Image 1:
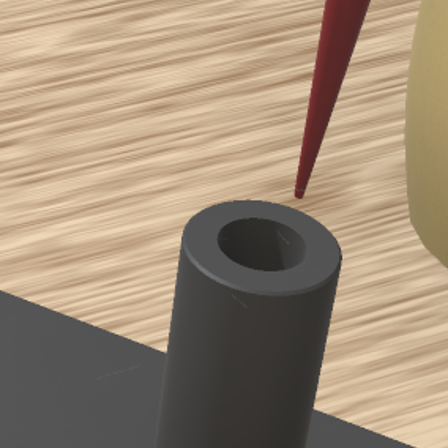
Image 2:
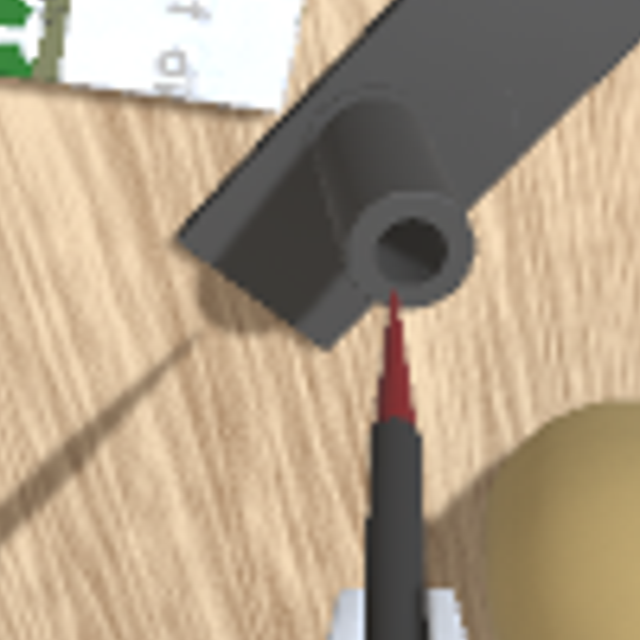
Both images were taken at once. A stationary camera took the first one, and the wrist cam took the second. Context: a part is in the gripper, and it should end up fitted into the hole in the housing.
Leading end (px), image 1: x=298, y=195
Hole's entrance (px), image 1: x=261, y=244
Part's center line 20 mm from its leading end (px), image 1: x=328, y=77
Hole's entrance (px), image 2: x=411, y=252
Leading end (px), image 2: x=393, y=294
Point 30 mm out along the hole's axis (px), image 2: x=445, y=342
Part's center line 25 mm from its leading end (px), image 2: x=394, y=373
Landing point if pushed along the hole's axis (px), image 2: x=383, y=263
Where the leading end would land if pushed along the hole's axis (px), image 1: x=286, y=262
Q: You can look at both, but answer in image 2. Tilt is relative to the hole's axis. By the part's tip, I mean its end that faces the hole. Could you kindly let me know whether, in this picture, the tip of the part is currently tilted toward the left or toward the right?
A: The tip is tilted toward the right.
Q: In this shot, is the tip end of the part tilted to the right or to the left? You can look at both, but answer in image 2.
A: It's tilted to the right.
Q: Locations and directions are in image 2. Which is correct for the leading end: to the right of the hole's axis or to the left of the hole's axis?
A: Left
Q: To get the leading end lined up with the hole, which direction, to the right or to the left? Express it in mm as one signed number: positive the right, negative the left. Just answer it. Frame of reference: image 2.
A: 4.8
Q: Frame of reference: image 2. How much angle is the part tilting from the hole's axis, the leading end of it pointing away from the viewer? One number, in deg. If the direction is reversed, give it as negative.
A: 4
